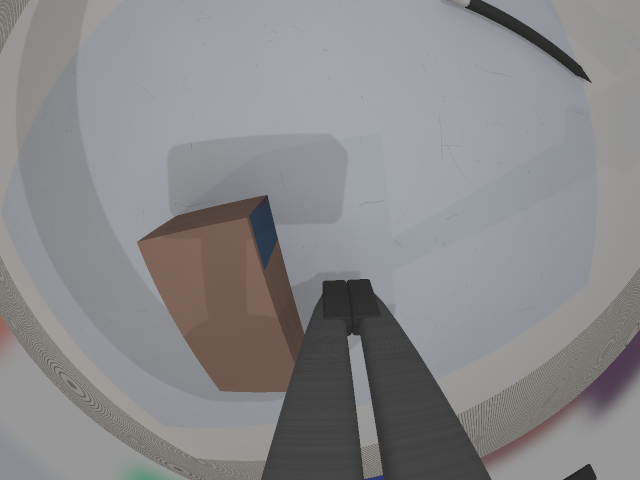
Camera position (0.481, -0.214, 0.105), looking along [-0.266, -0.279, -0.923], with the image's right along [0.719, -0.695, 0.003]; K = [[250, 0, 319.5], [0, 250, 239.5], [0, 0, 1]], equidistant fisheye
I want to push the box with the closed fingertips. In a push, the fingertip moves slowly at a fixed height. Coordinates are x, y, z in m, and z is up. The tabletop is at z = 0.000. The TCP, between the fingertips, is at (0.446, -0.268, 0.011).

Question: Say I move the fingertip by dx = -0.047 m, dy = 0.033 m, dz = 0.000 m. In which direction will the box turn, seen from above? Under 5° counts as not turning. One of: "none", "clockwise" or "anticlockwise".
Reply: none

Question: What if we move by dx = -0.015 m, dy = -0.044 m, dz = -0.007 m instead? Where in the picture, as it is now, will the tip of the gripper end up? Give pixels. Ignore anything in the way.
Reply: (374, 340)

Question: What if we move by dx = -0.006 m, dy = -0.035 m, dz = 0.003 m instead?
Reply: (382, 337)

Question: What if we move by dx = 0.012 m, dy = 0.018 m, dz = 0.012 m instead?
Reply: (342, 258)
